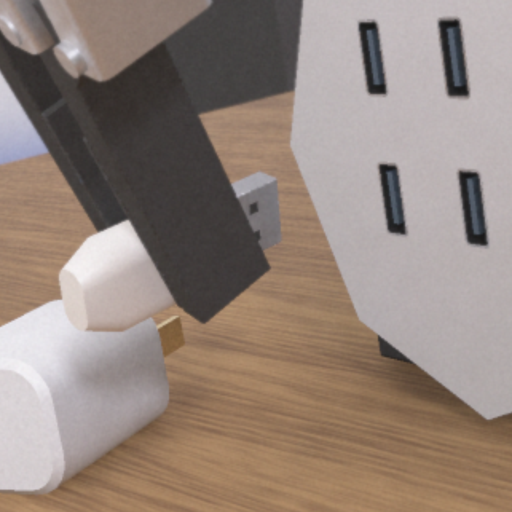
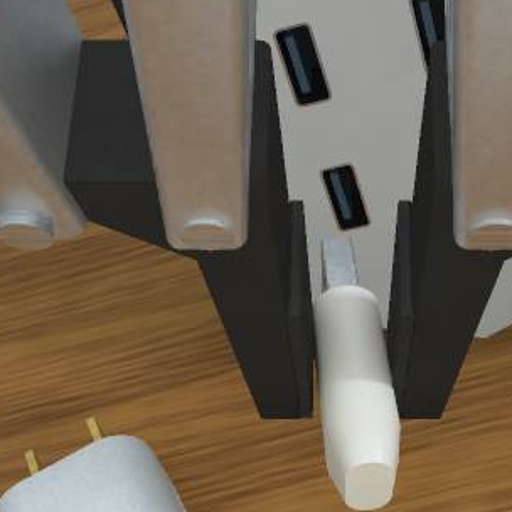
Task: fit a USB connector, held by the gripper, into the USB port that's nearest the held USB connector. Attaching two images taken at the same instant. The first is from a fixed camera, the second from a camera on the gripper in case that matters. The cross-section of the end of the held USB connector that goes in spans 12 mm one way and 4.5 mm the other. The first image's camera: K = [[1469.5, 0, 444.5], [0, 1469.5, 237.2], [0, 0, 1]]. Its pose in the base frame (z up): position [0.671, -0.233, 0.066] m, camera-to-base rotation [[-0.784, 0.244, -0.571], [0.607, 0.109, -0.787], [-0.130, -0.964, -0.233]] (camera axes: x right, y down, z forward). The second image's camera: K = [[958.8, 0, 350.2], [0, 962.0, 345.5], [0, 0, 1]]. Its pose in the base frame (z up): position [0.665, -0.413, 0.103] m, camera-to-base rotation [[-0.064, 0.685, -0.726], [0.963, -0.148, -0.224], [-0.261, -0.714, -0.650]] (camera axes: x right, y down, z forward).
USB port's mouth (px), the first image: (392, 199)
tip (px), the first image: (271, 206)
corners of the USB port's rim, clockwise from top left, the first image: (378, 163), (397, 165), (406, 234), (388, 232)
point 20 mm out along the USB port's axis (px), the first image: (303, 226)
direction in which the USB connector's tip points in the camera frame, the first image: [0.66, -0.37, 0.65]
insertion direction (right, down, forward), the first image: [0.74, -0.25, 0.62]
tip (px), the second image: (336, 266)
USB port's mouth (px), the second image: (345, 198)
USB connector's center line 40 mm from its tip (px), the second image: (368, 486)
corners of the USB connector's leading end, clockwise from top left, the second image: (320, 237), (351, 235), (350, 294), (322, 296)
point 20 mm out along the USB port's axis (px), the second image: (345, 268)
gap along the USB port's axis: 25.7 mm
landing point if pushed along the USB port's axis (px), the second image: (337, 174)
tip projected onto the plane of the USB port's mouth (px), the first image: (388, 172)

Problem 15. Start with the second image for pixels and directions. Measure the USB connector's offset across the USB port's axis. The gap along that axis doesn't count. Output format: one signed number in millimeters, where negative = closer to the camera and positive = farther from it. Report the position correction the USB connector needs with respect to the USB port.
4.7

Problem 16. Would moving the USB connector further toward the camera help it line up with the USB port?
No

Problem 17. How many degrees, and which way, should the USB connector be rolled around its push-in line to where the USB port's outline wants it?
15° counterclockwise.

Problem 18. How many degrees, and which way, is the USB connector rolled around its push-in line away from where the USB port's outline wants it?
15° clockwise.

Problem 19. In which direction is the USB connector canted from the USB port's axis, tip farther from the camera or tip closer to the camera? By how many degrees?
closer, 5°

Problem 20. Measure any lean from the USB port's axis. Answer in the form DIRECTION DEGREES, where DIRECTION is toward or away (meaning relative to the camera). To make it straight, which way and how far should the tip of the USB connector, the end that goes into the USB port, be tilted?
away 5

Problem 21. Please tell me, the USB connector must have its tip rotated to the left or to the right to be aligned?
To the right.

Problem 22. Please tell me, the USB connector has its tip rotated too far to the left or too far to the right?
Too far to the left.
